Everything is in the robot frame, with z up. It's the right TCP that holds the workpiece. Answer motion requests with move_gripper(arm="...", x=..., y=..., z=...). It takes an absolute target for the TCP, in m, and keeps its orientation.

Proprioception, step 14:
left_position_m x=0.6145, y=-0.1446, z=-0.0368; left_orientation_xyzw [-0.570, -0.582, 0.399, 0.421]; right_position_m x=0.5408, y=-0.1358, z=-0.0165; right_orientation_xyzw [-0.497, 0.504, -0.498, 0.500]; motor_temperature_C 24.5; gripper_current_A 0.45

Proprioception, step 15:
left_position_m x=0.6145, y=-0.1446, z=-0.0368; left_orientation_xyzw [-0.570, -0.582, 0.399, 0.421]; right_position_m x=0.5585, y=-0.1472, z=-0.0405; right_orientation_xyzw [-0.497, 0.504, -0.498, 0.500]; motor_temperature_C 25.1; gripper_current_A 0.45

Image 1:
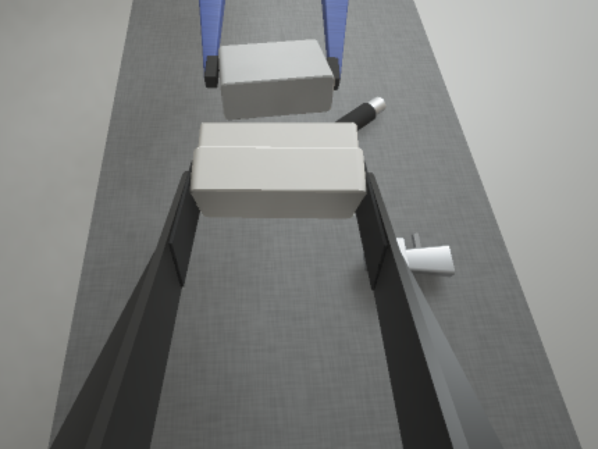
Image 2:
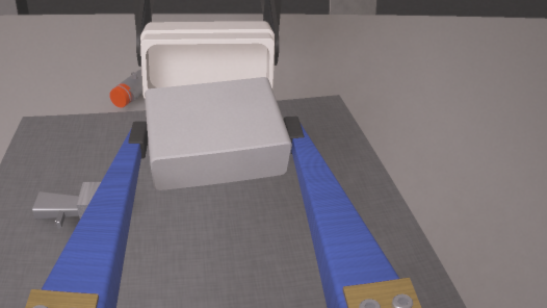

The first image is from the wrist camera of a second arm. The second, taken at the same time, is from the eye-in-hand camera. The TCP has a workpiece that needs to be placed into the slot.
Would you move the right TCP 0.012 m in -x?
move_gripper(arm="right", x=0.5465, y=-0.1472, z=-0.0405)
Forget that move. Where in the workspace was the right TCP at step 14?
x=0.5408, y=-0.1358, z=-0.0165
